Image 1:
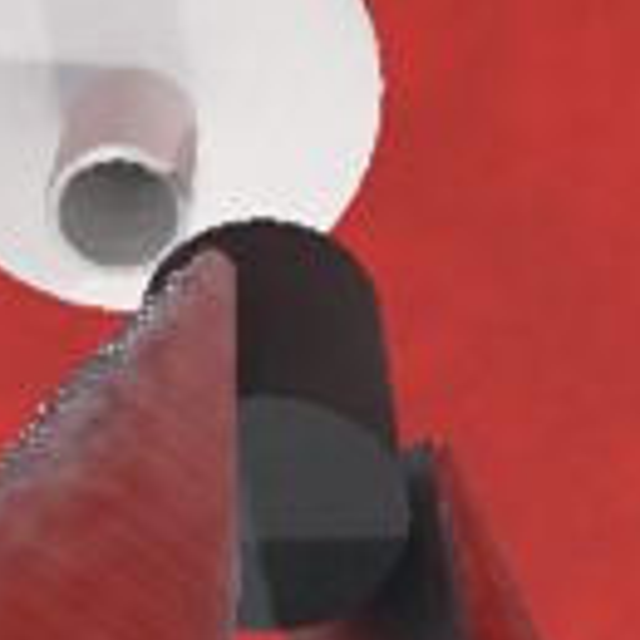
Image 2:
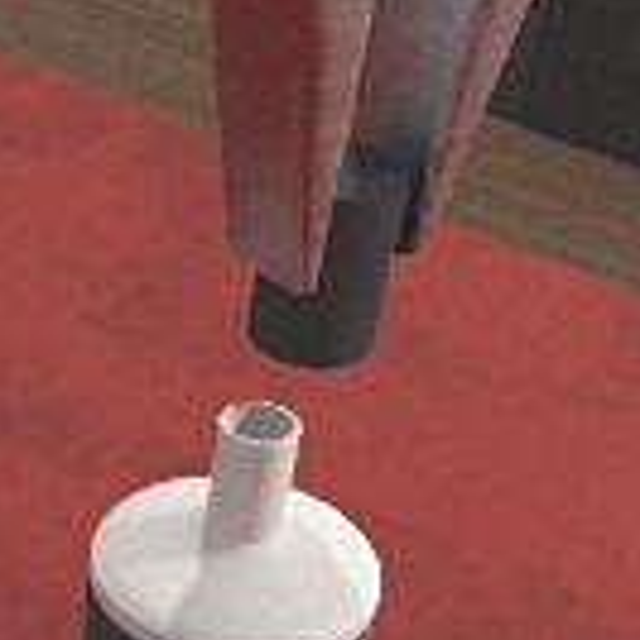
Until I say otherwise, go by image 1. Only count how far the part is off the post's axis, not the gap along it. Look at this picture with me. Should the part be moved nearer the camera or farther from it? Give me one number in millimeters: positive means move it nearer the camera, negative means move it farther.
+4.3 mm

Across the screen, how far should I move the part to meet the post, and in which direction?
11.3 mm to the left
